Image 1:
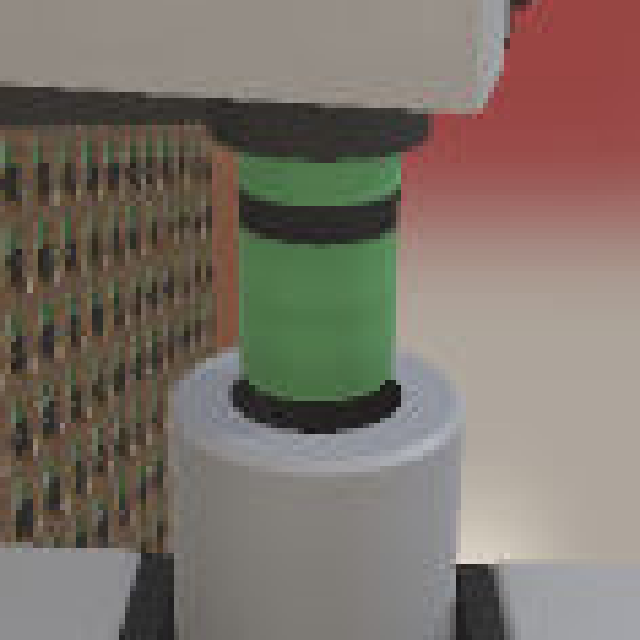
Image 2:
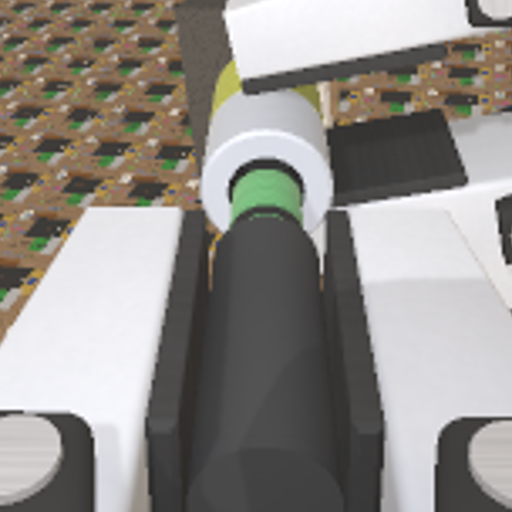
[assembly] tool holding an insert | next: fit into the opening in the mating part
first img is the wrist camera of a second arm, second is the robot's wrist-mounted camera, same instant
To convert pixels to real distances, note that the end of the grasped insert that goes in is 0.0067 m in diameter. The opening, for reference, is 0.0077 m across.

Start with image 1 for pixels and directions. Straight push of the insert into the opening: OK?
Yes. It's lined up and straight, so slide it straight in.
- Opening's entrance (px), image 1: (316, 393)
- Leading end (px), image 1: (316, 369)
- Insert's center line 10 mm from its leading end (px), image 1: (319, 148)
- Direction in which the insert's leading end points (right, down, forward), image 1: [0.00, 0.93, 0.37]
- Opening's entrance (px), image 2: (266, 192)
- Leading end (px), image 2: (266, 198)
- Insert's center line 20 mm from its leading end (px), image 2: (265, 335)
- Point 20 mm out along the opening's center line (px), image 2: (265, 325)
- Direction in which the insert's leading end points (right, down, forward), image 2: [0.03, -0.32, 0.95]
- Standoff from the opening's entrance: 1.1 mm
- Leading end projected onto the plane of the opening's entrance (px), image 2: (266, 192)
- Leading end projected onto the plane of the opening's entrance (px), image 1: (316, 393)

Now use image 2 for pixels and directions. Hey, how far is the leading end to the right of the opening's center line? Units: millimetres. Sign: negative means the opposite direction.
0.0

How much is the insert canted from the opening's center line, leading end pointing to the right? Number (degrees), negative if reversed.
0
